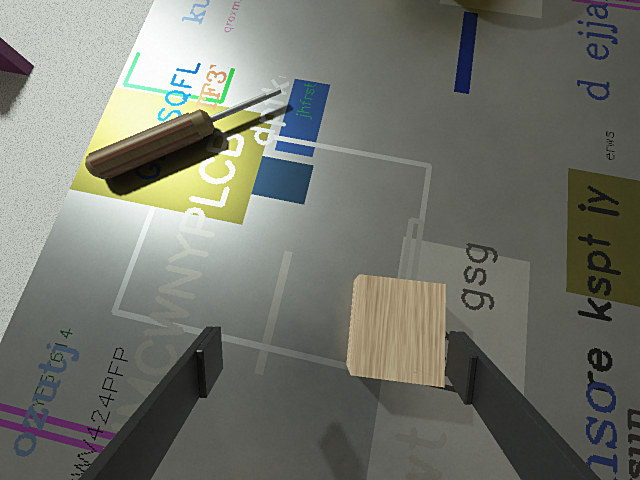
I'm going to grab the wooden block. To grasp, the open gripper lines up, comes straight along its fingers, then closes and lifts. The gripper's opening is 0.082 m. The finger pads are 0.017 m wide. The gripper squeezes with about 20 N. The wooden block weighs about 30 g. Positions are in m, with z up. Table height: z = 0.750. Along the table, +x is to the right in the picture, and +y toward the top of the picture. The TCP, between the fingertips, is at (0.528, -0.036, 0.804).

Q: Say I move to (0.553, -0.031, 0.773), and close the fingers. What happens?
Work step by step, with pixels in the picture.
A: Open fingertips: (298, 330) and (473, 333)
Their height above the table: 0.023 m
Way in: clear.
The fingers overlap it by 0.009 m from their tips.
Width at the pads: 0.042 m
Once gripped, the pads press on it head-on.
Weight: about 30 g
Center of mass: (393, 326)
The pads can hold that.
Answer: It's held firmly, and lifts cleanly.

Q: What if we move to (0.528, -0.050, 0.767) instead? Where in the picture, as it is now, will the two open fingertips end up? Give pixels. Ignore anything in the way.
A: (246, 371) and (418, 375)

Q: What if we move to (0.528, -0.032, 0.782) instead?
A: (239, 333) and (425, 337)

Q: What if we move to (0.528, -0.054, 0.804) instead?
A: (218, 401) and (452, 407)

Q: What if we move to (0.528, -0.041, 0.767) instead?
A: (247, 350) and (417, 353)

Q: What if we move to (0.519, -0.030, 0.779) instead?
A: (221, 328) and (402, 332)
